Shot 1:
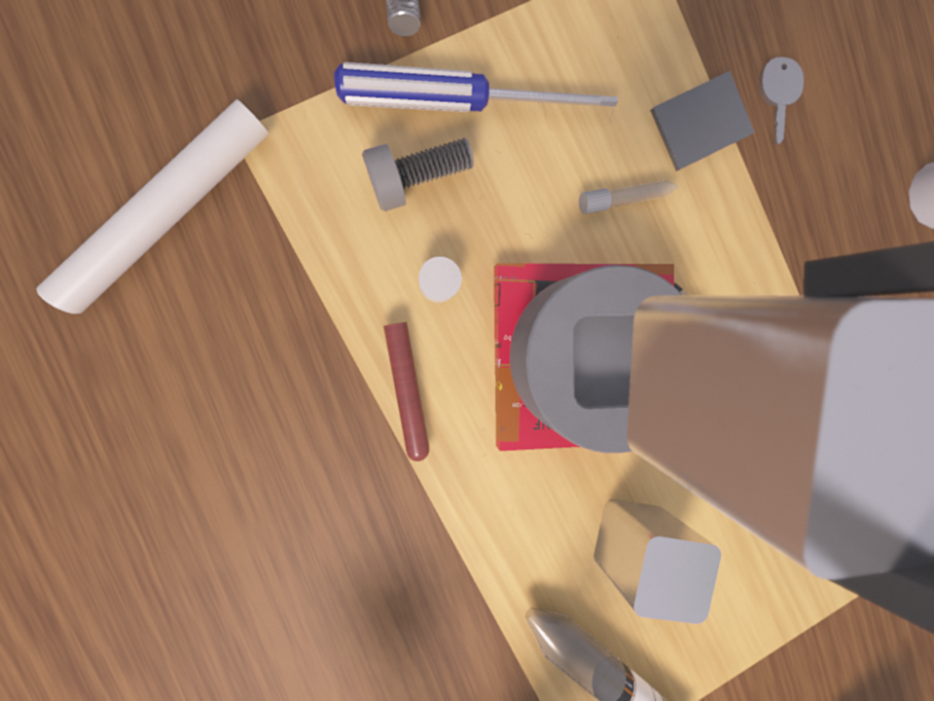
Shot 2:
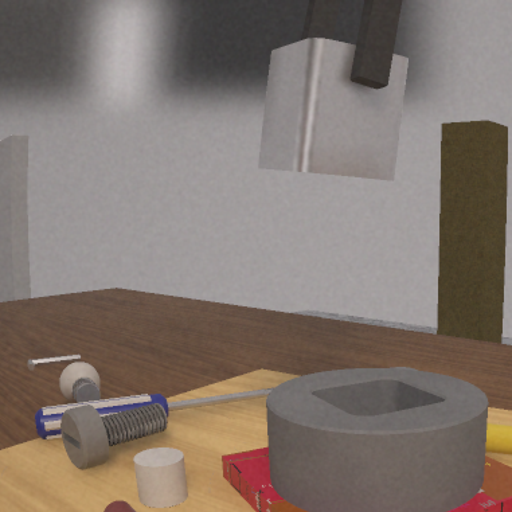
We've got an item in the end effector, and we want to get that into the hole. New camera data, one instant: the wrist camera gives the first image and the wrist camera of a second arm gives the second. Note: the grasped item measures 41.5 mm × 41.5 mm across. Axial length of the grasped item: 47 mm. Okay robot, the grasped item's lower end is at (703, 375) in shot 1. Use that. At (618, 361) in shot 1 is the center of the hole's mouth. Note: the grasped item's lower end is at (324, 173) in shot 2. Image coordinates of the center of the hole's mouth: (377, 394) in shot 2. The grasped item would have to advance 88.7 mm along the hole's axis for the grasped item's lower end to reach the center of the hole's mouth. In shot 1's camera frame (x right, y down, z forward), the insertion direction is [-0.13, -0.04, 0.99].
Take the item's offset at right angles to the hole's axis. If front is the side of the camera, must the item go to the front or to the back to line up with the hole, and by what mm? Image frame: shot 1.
To the back, 23.2 mm.

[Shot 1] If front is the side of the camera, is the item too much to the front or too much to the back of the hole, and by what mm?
Too much to the front, 23.2 mm.

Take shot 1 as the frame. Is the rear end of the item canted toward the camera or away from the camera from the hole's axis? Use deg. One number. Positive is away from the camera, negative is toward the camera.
4

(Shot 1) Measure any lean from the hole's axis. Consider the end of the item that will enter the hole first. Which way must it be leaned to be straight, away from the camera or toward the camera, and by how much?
Away from the camera, 4°

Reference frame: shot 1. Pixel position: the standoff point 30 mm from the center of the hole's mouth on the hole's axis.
(654, 366)

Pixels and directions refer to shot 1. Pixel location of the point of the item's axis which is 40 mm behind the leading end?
(882, 426)

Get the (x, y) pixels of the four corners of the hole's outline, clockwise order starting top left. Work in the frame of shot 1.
(575, 316), (661, 315), (660, 404), (575, 407)

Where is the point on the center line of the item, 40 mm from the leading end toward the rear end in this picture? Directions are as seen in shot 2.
(336, 70)

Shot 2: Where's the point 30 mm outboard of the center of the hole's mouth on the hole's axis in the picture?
(377, 322)

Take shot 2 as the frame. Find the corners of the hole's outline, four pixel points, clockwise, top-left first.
(305, 389), (391, 375), (451, 399), (359, 417)

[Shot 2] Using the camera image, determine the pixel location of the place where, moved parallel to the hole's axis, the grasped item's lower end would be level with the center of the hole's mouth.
(324, 401)

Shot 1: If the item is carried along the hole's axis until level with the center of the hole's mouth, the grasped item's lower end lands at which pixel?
(572, 356)

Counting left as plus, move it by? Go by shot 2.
-21.3 mm
